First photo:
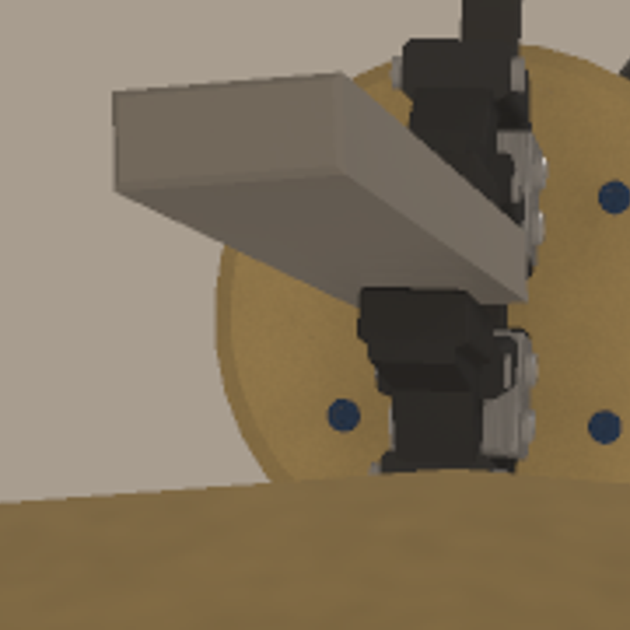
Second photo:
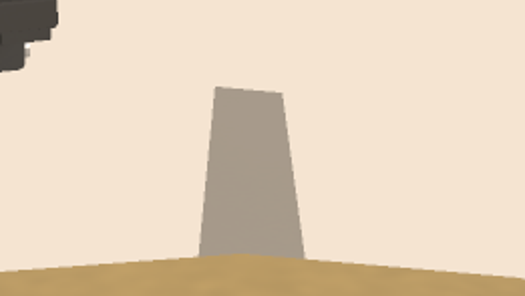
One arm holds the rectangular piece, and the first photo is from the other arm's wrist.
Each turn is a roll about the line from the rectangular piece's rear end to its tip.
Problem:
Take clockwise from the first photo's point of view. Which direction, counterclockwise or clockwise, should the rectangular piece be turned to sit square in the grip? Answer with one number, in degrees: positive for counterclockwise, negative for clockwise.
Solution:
-5.3

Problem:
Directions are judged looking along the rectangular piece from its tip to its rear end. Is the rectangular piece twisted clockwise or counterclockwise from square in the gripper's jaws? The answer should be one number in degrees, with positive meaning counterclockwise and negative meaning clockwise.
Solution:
+5.3

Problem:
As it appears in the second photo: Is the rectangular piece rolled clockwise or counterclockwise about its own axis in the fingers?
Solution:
Clockwise

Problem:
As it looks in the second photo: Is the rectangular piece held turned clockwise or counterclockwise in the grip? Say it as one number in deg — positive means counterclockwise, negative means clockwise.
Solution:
-5.3
